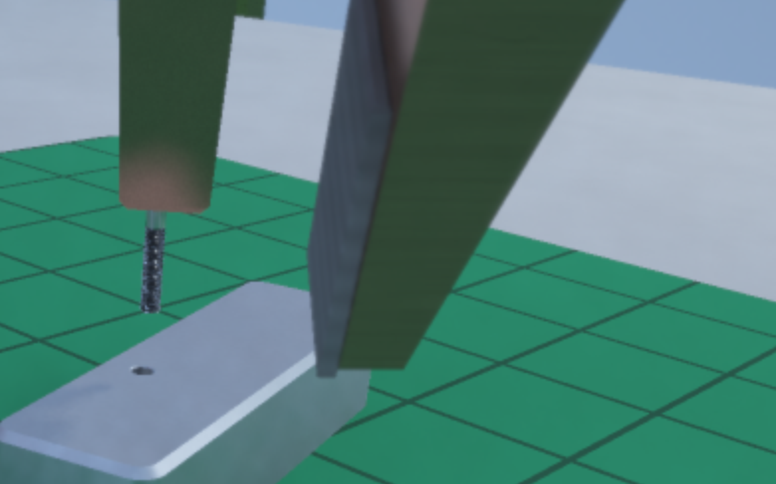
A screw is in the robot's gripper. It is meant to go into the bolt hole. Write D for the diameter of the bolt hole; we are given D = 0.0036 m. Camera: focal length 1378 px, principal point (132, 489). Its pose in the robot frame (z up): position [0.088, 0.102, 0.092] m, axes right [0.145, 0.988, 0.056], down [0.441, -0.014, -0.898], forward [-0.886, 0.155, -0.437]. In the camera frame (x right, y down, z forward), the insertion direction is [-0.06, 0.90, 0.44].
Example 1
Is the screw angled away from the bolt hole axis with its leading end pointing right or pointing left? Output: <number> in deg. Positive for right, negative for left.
0

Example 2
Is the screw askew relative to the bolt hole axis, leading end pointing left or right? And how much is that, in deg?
0 degrees

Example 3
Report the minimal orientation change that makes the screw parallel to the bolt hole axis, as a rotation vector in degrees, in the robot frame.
[-1, -3, 0]

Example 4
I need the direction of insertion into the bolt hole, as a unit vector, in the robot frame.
[0.00, 0.00, -1.00]

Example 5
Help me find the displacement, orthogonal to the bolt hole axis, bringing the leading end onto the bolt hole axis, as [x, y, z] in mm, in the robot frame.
[-2.5, -0.1, 0.0]

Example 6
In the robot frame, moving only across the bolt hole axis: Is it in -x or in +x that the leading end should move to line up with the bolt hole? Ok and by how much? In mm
-x, 2.5 mm

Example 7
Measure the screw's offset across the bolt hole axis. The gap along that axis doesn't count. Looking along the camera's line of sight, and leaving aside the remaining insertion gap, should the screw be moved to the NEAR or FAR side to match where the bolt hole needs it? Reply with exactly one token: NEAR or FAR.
FAR

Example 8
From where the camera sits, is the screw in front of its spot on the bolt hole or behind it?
in front

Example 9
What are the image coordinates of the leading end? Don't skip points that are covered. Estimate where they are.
(150, 310)

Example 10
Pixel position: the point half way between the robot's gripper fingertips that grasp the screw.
(164, 197)

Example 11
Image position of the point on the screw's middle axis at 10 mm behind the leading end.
(154, 244)

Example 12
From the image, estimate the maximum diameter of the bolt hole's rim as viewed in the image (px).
24 px

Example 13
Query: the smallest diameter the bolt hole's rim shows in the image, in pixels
8 px

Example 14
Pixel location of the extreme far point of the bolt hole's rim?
(142, 366)

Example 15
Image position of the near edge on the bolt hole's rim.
(142, 374)

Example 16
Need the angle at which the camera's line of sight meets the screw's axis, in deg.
69 degrees

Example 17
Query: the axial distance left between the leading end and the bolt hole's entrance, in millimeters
10.3 mm

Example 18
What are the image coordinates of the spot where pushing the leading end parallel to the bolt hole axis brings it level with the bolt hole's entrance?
(145, 376)

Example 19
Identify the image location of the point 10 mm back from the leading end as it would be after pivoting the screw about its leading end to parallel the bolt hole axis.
(154, 243)
